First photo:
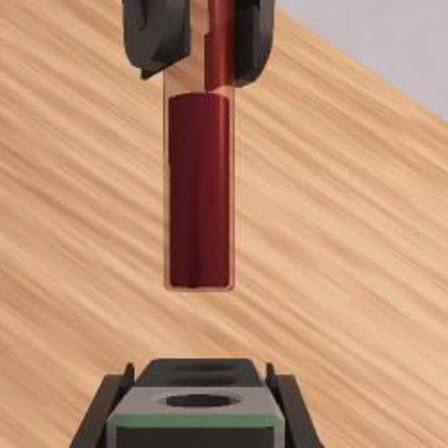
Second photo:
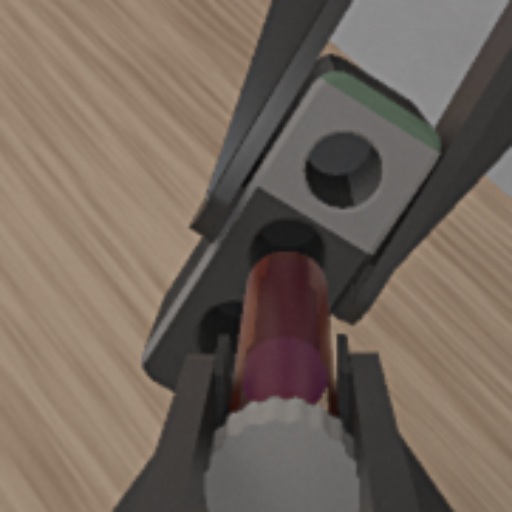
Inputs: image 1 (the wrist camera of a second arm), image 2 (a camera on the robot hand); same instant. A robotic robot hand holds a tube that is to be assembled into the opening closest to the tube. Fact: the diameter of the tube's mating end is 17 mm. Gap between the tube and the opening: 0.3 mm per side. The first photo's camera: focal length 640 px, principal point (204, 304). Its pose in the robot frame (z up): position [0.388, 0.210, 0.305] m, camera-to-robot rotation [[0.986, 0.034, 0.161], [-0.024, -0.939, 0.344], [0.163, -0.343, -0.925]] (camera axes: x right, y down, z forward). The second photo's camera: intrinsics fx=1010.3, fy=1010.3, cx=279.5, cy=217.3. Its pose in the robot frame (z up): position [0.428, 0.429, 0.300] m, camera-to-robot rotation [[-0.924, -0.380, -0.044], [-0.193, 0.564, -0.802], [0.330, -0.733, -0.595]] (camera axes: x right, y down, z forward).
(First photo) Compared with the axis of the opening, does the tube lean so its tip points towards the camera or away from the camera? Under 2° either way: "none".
none
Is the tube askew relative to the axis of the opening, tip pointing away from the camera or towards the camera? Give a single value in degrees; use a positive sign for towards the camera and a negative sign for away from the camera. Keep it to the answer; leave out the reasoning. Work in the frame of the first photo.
0.1
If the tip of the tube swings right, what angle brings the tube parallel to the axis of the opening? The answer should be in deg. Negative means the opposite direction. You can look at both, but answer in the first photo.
-0.1
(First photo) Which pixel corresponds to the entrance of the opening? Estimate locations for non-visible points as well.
(199, 380)
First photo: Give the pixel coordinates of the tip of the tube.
(199, 291)
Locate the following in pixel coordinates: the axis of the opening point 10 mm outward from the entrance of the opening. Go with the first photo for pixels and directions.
(199, 338)
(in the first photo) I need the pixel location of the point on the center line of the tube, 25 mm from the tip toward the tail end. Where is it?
(199, 187)
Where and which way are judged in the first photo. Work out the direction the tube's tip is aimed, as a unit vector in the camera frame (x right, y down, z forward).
[0.00, 1.00, 0.04]
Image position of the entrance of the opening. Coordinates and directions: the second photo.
(287, 256)
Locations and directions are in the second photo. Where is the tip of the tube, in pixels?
(286, 288)
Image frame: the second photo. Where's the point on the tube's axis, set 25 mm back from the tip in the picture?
(285, 332)
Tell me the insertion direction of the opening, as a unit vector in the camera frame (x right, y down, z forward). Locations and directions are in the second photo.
[0.01, -0.26, 0.97]
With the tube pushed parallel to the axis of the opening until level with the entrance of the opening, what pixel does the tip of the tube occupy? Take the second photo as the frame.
(287, 257)
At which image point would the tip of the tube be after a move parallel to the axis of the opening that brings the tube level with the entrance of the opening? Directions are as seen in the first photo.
(199, 379)
